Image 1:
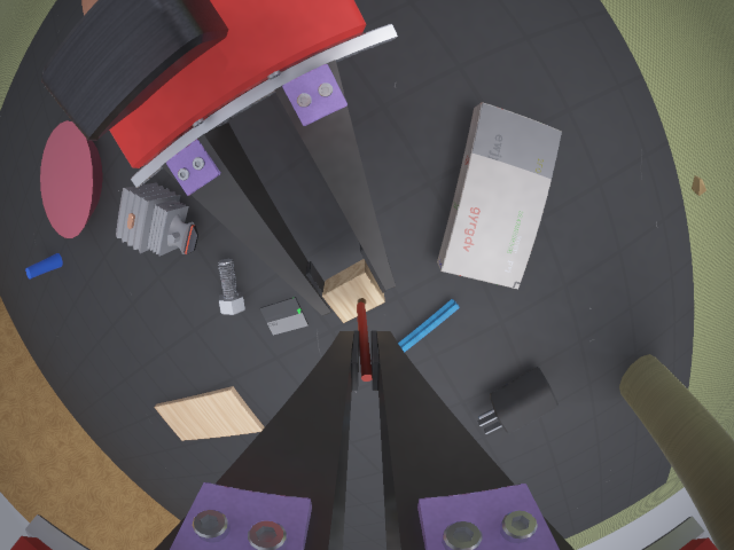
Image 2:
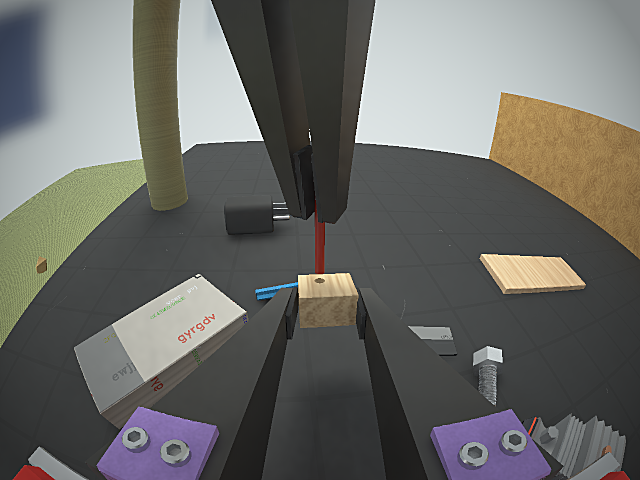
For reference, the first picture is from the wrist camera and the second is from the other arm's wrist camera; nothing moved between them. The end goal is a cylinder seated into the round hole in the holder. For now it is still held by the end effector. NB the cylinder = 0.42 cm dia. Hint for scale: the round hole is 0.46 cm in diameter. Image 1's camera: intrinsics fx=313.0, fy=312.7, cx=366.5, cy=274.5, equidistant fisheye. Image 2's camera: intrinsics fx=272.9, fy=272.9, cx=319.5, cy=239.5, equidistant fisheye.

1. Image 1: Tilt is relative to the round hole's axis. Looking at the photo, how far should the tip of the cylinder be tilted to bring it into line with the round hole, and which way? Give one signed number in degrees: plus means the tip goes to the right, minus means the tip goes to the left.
3°
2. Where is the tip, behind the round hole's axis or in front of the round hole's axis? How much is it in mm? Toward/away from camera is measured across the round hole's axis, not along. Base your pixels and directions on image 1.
In front, 1.0 mm
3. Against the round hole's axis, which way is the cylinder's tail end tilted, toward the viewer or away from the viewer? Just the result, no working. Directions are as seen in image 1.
Away
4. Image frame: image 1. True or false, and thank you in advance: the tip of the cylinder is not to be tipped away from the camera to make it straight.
False
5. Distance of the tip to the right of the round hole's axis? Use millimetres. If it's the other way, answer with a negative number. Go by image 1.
-0.5
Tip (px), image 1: [360, 305]
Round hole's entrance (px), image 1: [361, 302]
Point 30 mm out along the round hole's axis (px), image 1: [362, 340]
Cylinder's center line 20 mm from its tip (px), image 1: [363, 333]
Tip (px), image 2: [319, 272]
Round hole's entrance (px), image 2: [319, 280]
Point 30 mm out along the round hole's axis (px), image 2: [320, 216]
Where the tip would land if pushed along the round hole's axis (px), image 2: [319, 281]
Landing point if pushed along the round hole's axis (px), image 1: [360, 300]
